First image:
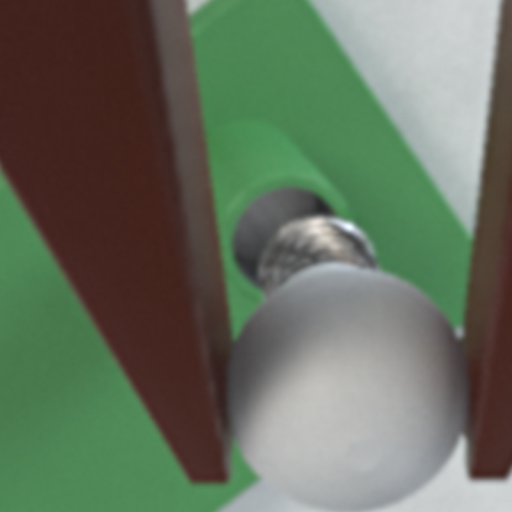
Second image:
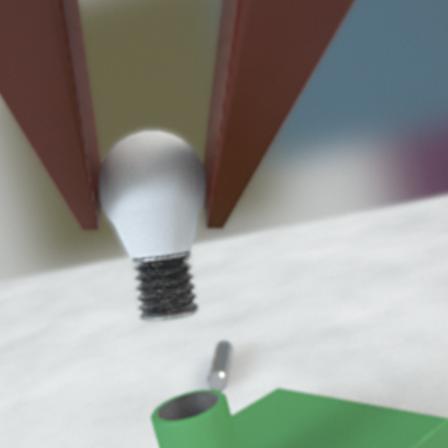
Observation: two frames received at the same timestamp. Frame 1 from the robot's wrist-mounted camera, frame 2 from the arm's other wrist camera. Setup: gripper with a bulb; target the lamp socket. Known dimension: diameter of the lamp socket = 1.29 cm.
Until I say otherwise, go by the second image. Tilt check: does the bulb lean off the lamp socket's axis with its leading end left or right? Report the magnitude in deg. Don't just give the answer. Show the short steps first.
Leading end at (169, 315)
30 mm back along its center line: (149, 161)
If it were straight, that would be at (126, 165)
The difference has a component of 23.4 px right
At about 5.23 px/mm, that's 23.4 / 5.23 = 4.5 mm
Its rear end leans asin(4.5 / 30) = 9° that way, so its leading end points left
Final answer: 9° left

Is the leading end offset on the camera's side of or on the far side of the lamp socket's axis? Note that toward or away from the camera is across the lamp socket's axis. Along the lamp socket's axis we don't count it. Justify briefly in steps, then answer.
The second image: leading end at (169, 315), lamp socket at (188, 405)
The first image: leading end at (317, 268), lamp socket at (287, 241)
Let g be the gap along the axis, d the offset away from the second image's camera, and s the offset to the right in the second image
s ≈ 1.2 mm
In the second image it looks 16.9 mm out along the axis: 0.94 g + 0.35 d = 16.9
In the first image it looks 3.9 mm out along the axis: 0.39 g + 0.8 d - 0.46 s = 3.9
Solving: g = 19.4 mm, d = -3.9 mm
Final answer: Camera's side

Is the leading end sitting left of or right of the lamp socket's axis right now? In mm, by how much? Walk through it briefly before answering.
Leading end at (169, 315), lamp socket at (188, 405)
Gap along the axis ≈ 19.5 mm
Pushed straight in, it lands at (196, 410)
Its miss has a component of 6.3 px right
Scale that way ≈ 5.06 px/mm
Offset = 6.3 / 5.06 = 1.2 mm
Final answer: 1.2 mm right

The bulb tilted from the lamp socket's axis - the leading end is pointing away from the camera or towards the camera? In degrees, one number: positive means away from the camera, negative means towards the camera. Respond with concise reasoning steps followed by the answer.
If it were straight, the bulb would be seen about 77° from end-on
It's seen about 82° from end-on
Its rear end leans 82 - 77 = 5° away from the camera, so its leading end points towards the camera
Final answer: -5
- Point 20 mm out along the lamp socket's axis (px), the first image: (332, 304)
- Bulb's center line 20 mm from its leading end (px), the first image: (340, 362)
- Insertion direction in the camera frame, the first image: [-0.27, -0.44, 0.85]
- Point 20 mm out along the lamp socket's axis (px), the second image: (161, 310)
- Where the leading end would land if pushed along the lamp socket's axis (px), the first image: (274, 210)

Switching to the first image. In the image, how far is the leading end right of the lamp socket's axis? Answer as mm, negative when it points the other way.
-1.4

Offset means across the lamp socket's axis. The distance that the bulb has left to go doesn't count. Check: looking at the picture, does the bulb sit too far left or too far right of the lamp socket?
Too far left

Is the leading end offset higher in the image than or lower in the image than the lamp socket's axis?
Higher
